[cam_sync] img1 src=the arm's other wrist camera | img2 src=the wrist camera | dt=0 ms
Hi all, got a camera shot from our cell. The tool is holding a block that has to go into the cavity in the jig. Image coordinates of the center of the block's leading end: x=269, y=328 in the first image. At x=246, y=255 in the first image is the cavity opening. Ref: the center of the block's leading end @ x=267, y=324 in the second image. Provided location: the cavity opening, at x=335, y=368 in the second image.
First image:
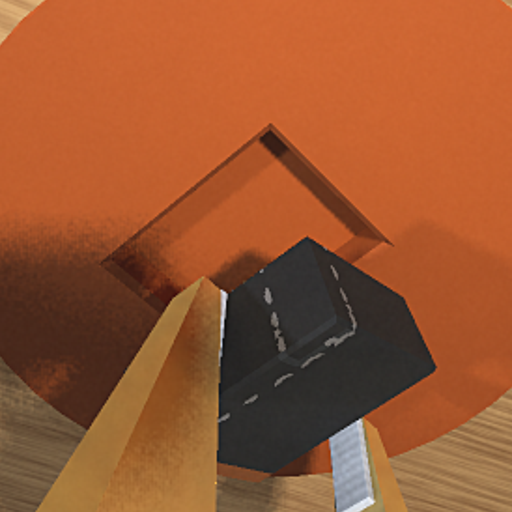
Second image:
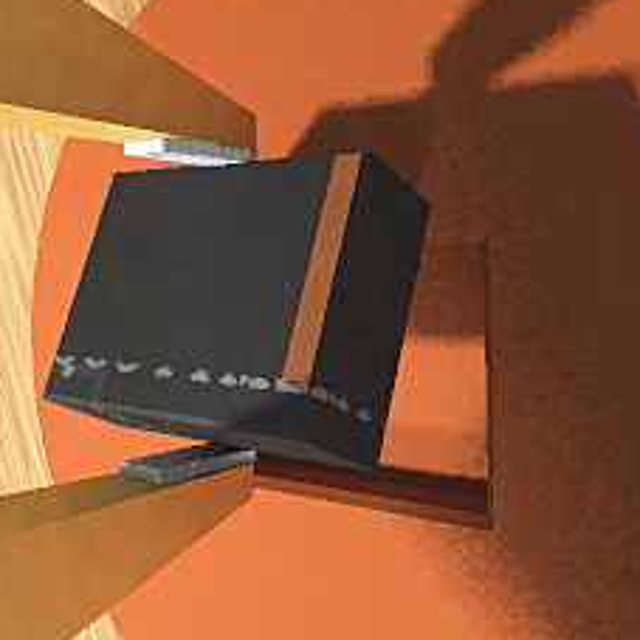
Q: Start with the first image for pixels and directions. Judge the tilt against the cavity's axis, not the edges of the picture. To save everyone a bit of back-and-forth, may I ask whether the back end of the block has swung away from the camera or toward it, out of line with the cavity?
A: Away

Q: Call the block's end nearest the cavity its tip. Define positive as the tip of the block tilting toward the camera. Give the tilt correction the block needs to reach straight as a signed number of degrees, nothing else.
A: -16
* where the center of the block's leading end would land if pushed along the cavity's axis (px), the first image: x=269, y=274
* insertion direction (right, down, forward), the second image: [0.64, 0.03, 0.77]
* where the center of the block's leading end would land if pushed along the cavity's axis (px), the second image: x=333, y=320

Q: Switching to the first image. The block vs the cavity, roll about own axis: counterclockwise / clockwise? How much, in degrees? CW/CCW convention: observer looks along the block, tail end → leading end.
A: 1° clockwise
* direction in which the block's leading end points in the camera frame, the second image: [0.59, 0.39, 0.70]
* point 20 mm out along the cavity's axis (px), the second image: x=268, y=378
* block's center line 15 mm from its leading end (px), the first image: x=285, y=388

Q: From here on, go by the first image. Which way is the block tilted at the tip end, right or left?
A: Left

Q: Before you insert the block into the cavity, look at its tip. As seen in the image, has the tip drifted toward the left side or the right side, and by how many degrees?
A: The left side, 15 degrees
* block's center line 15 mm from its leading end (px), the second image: x=212, y=294

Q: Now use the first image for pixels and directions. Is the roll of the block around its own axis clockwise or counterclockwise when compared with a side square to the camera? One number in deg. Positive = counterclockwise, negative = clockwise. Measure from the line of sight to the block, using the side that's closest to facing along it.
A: 31
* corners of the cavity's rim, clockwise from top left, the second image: x=218, y=249, x=478, y=241, x=482, y=518, x=219, y=471

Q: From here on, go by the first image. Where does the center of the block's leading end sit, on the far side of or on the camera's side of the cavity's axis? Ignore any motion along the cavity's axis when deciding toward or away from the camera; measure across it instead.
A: far side
